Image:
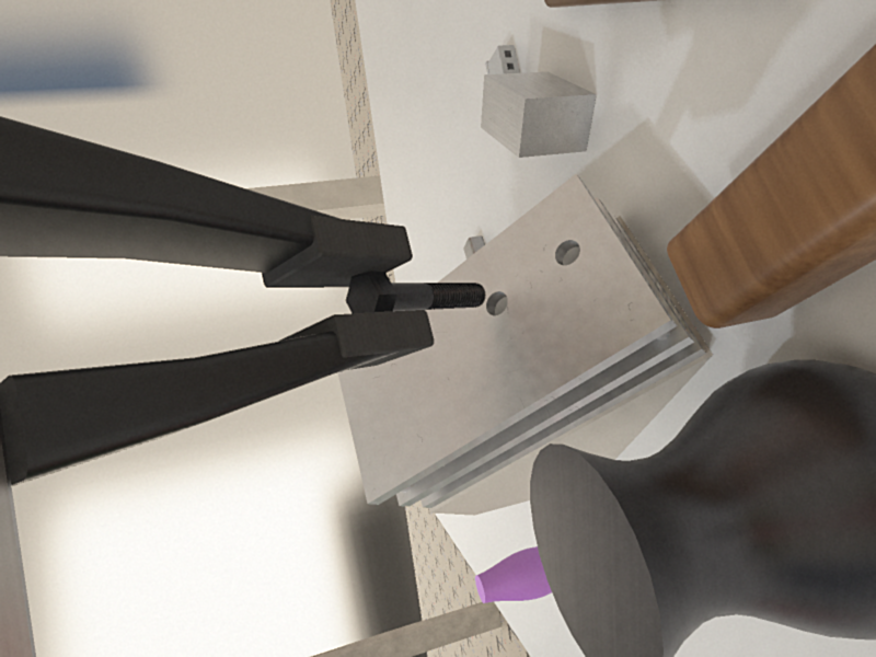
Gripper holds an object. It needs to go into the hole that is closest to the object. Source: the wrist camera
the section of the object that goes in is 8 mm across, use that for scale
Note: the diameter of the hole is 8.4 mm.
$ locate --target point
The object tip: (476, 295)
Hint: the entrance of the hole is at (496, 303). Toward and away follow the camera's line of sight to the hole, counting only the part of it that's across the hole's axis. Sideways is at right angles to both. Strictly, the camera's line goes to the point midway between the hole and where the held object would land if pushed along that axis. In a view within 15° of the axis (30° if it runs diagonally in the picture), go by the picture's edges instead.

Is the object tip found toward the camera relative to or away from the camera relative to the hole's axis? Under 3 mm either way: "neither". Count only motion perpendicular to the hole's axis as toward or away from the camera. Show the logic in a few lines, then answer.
Tip at (476, 295), hole at (496, 303)
Gap along the axis ≈ 9.4 mm
Pushed straight in, it lands at (492, 304)
Its miss has a component of 3.3 px away from the camera
Scale that way ≈ 2.39 px/mm
Offset = 3.3 / 2.39 = 1.4 mm
Answer: neither

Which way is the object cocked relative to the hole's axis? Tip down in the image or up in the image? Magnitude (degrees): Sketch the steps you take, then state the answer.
Tip at (476, 295)
30 mm back along its center line: (411, 296)
If it were straight, that would be at (415, 260)
The difference has a component of 33.0 px down in the image
At about 3.62 px/mm, that's 33.0 / 3.62 = 9.1 mm
Its tail end leans asin(9.1 / 30) = 18° that way, so its tip points up in the image
Answer: Up, 18°
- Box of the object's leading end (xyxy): [466, 282, 486, 307]
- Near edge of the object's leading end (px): (485, 299)
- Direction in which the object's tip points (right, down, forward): [0.64, -0.06, 0.76]
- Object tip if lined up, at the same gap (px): (480, 294)
